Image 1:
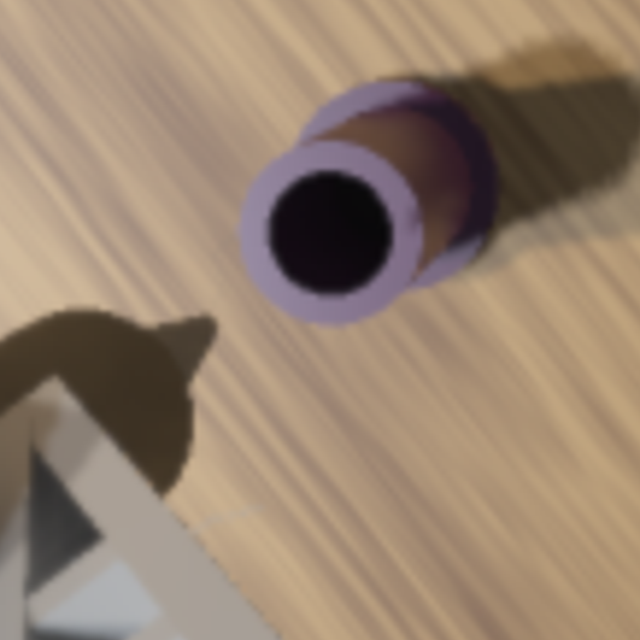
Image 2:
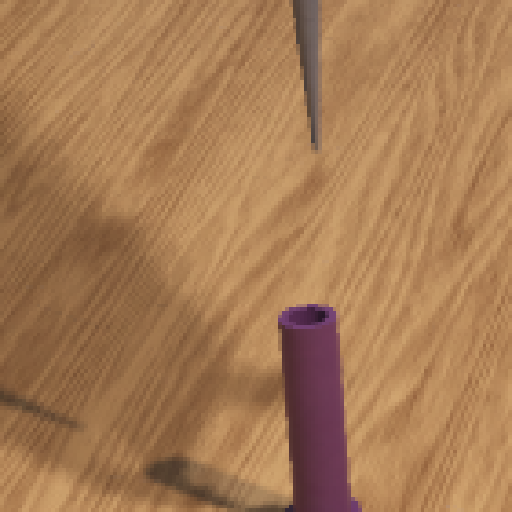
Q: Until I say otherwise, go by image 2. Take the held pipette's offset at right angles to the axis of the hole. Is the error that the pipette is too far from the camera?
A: No

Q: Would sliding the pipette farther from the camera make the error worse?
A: No

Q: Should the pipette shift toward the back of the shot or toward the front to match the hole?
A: Toward the back

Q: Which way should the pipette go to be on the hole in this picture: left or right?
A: left

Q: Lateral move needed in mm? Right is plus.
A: -4.4 mm

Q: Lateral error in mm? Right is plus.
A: 4.4 mm
